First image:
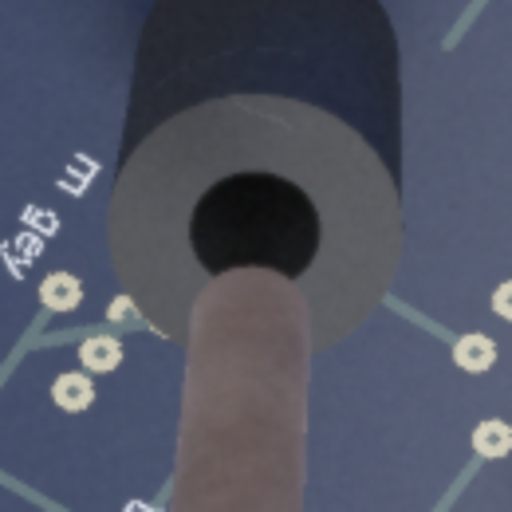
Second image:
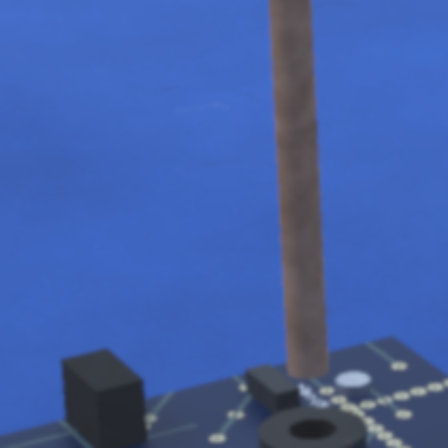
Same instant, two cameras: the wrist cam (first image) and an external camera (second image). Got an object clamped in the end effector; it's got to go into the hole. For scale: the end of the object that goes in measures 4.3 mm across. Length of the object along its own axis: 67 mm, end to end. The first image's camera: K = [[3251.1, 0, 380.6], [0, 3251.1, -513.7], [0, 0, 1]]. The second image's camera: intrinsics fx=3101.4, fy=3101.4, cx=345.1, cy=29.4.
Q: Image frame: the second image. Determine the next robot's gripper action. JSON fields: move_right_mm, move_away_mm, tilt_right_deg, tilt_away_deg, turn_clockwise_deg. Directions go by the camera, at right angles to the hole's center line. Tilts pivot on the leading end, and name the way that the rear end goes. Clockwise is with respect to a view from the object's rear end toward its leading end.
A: {"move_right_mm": 0.2, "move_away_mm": 0.0, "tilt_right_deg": 0, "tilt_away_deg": 0, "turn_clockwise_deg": 0}
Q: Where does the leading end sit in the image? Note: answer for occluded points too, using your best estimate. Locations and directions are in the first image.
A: (250, 321)
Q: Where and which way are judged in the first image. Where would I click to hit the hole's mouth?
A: (255, 231)
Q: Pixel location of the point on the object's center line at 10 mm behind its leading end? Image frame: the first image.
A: (239, 469)
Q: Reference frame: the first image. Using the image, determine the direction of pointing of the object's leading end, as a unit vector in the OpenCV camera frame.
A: [0.00, -0.24, 0.97]
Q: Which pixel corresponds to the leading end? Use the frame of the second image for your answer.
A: (308, 370)
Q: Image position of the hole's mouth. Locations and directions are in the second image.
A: (312, 429)
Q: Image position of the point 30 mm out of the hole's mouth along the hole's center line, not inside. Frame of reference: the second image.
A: (299, 158)
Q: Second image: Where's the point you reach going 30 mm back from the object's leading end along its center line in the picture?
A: (294, 96)
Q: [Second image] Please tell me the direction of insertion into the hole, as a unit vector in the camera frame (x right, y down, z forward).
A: [0.04, 0.95, 0.31]
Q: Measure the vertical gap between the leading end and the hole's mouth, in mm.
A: 6.7 mm
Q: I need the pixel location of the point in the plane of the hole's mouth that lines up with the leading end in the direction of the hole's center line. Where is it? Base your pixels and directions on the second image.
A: (311, 429)
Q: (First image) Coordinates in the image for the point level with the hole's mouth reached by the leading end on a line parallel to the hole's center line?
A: (257, 234)
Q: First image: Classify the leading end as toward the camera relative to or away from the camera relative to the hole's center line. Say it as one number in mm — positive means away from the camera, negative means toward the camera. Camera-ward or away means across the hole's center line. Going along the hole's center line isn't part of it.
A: 0.1
